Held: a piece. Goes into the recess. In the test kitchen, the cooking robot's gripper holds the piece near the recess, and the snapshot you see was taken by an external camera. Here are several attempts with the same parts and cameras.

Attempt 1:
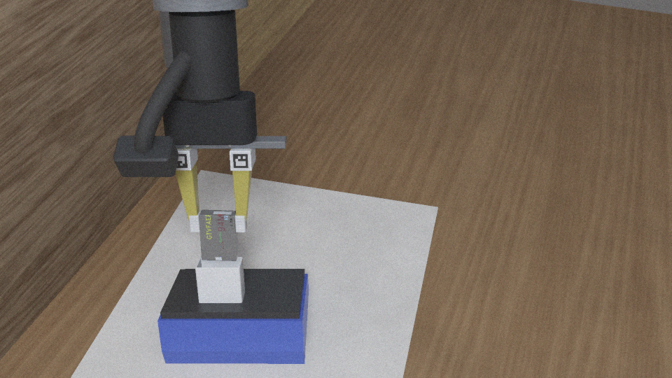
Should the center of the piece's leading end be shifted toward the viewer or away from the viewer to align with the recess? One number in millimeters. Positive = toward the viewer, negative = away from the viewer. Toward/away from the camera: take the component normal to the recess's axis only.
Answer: 4

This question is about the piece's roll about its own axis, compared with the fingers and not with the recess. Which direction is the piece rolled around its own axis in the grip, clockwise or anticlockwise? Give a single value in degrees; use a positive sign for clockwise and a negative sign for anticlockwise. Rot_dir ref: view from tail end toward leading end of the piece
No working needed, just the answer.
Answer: 0

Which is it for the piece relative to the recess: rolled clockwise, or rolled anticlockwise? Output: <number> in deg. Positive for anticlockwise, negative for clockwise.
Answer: 0
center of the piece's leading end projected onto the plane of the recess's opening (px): (220, 259)
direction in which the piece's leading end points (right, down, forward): [-0.02, 0.92, 0.39]
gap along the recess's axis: 2 mm

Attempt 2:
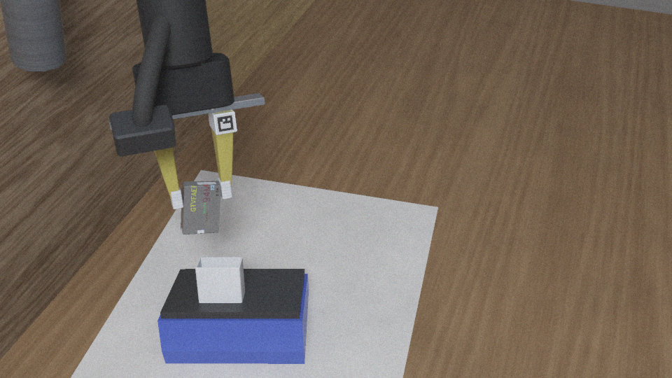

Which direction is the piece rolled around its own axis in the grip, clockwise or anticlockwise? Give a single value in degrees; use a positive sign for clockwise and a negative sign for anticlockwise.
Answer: 0

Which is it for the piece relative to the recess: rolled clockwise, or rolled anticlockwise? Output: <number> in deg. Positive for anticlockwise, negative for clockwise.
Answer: 22
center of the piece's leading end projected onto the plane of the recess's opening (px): (202, 263)
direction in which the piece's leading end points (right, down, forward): [-0.10, 0.93, 0.34]
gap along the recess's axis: 32 mm

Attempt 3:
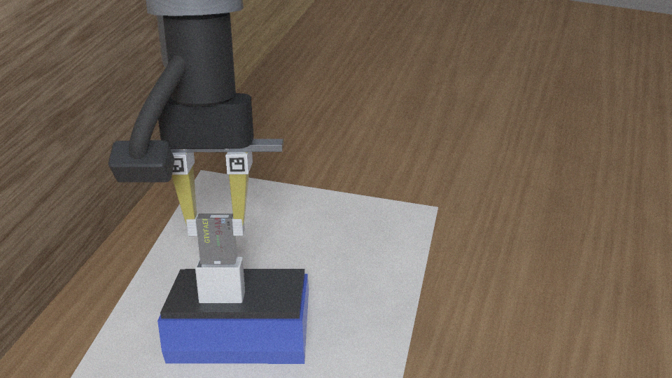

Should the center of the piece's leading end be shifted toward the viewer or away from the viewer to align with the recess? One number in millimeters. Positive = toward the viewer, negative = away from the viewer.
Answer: 0

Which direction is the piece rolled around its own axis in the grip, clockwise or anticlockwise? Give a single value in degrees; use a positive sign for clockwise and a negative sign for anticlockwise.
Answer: 0

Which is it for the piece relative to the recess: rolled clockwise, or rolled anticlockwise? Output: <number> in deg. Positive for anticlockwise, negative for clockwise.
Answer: 0
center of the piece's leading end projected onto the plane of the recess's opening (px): (219, 262)
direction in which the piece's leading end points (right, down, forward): [0.02, 0.92, 0.38]
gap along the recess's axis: 1 mm

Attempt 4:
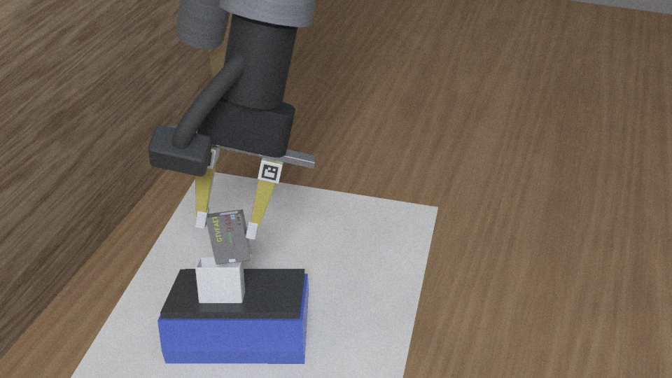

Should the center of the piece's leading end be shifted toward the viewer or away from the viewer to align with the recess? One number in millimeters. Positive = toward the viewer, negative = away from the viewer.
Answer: -3

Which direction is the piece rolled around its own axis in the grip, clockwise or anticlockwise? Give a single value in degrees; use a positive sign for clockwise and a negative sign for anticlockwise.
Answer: 1

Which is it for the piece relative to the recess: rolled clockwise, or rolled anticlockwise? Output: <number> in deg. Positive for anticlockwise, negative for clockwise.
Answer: 0
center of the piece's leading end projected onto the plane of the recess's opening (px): (234, 262)
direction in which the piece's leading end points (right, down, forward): [0.15, 0.94, 0.31]
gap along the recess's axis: 2 mm
